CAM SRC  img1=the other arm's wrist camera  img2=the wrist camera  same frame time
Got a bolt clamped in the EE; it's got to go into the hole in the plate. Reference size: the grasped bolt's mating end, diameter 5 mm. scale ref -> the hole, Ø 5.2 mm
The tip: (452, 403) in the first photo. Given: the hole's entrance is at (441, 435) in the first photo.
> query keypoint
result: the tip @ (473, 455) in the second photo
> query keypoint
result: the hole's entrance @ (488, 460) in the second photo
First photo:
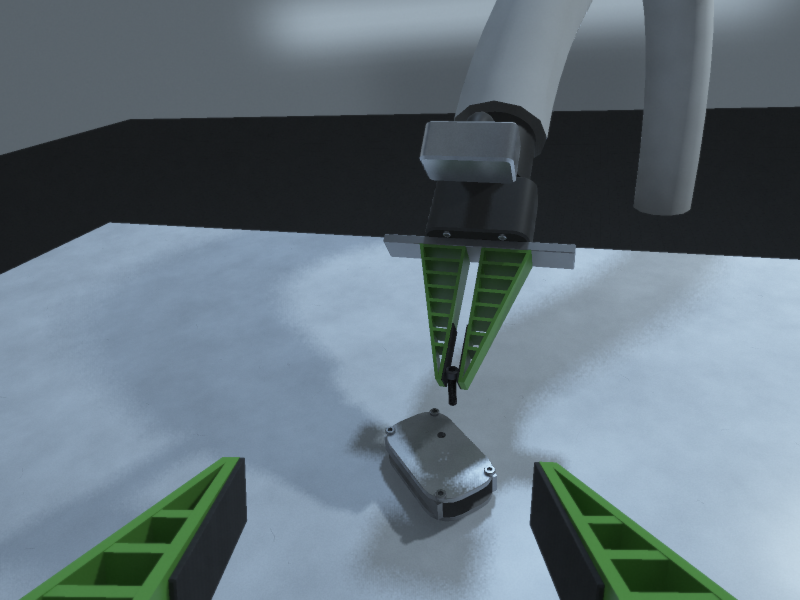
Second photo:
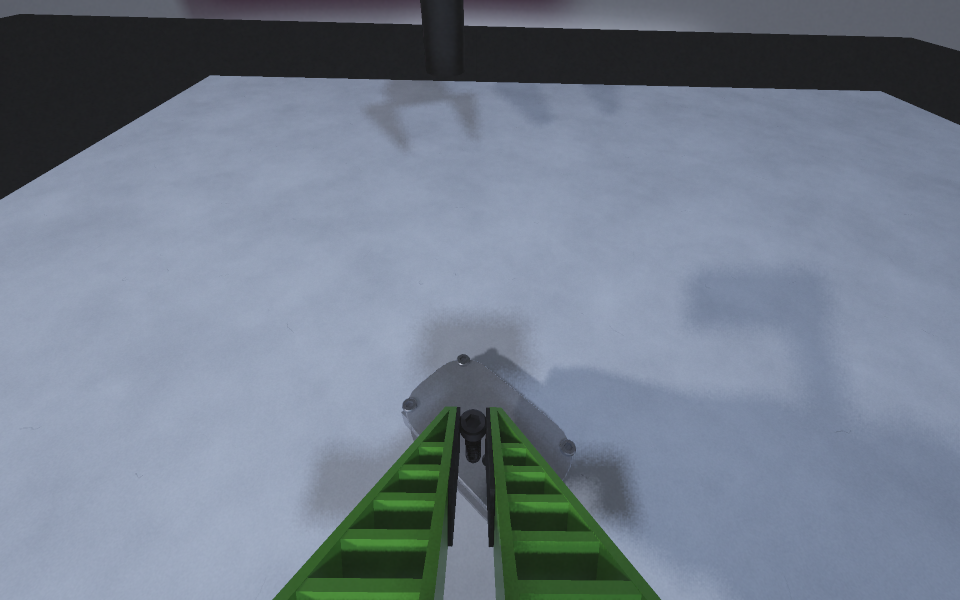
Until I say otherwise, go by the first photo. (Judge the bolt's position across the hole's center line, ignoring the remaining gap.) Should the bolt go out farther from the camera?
No
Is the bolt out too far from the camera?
Yes
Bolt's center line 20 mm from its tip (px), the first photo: (452, 375)
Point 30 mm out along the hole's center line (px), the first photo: (439, 394)
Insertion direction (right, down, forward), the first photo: [0.07, 0.88, 0.47]
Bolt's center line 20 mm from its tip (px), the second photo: (473, 428)
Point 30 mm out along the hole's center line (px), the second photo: (492, 424)
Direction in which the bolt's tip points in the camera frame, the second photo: [-0.01, 0.70, 0.72]
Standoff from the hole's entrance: 20 mm
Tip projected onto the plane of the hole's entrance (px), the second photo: (472, 476)
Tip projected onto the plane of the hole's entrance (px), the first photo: (453, 429)
